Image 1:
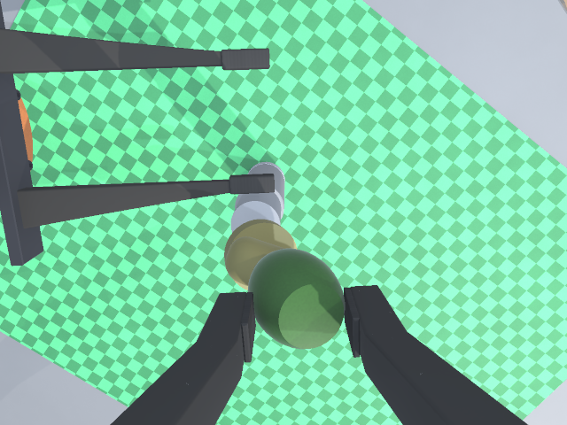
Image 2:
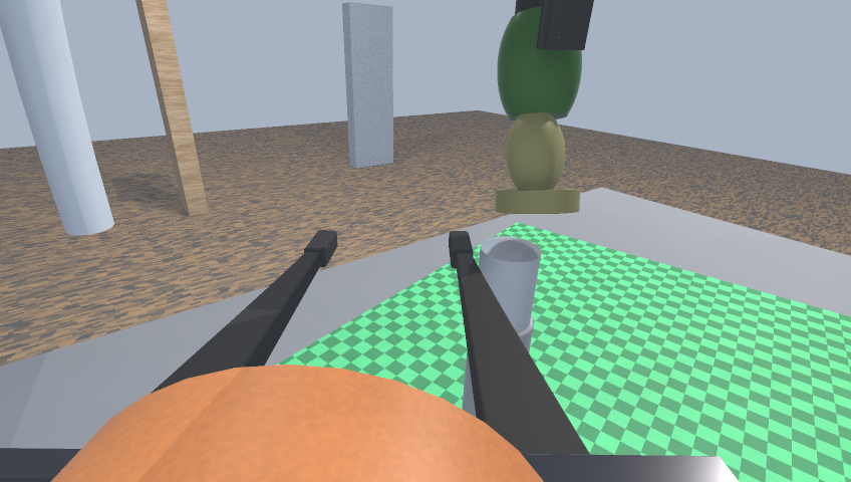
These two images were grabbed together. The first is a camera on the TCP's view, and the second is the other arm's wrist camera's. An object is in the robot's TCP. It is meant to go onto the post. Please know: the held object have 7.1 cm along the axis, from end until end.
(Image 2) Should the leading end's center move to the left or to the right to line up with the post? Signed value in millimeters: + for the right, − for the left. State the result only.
-8
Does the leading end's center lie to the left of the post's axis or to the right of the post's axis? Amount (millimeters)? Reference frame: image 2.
Right, 8 mm
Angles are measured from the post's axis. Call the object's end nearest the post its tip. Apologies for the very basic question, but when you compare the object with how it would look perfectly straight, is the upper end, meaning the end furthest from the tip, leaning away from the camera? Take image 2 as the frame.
Yes
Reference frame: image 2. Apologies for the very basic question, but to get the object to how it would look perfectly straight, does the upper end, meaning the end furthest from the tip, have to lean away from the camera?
No
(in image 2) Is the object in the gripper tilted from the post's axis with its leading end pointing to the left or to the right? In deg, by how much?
Right, 7 deg
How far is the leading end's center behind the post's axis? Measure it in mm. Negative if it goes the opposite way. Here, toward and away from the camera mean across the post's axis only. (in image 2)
4
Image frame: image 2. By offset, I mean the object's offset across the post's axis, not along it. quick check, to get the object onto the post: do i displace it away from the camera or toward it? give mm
toward the camera, 4 mm
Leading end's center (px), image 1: x=258, y=253
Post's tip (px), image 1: x=255, y=225
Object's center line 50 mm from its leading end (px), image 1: x=291, y=292
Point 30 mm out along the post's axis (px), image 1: x=250, y=245
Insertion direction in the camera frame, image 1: [0.02, -0.27, 0.96]
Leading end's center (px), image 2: x=536, y=211
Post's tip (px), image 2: x=510, y=248
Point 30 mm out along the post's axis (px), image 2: x=519, y=175
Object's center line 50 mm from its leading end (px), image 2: x=538, y=77
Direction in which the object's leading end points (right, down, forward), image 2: [0.02, 0.99, 0.13]
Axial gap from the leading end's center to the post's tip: 15 mm
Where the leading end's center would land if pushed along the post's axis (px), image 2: x=530, y=246
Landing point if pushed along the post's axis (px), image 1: x=260, y=242
